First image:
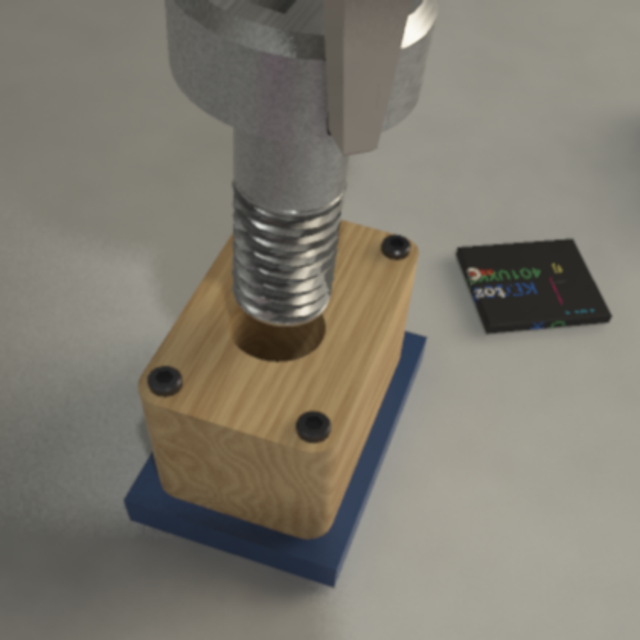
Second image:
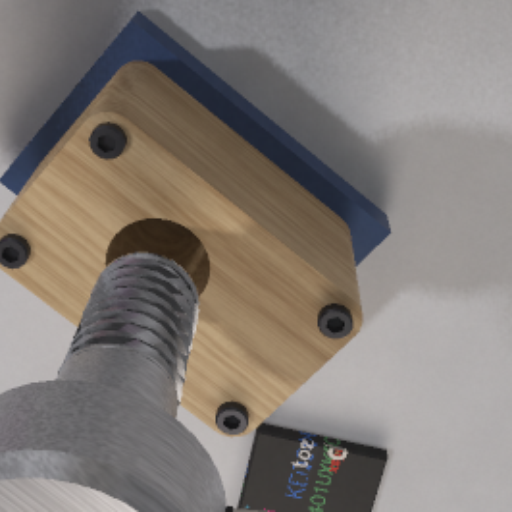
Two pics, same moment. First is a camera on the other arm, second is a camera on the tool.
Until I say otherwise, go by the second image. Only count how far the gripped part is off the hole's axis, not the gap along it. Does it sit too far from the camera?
Yes.
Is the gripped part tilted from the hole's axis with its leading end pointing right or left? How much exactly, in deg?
1° right
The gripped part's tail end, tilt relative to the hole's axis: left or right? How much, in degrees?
1° left
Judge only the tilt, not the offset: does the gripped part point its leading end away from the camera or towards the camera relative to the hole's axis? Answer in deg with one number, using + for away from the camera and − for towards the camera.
-3
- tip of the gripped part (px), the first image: (281, 293)
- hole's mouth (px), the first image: (277, 325)
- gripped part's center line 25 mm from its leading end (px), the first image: (289, 179)
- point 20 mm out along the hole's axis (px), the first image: (276, 245)
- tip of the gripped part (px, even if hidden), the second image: (148, 295)
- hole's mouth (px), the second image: (157, 266)
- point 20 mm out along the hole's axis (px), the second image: (139, 329)
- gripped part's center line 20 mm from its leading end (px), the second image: (124, 371)
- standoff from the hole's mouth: 8.8 mm
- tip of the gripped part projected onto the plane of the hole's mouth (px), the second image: (155, 270)
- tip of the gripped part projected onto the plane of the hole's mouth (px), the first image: (281, 326)
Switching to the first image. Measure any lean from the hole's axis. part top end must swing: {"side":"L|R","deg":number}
{"side":"L","deg":3}
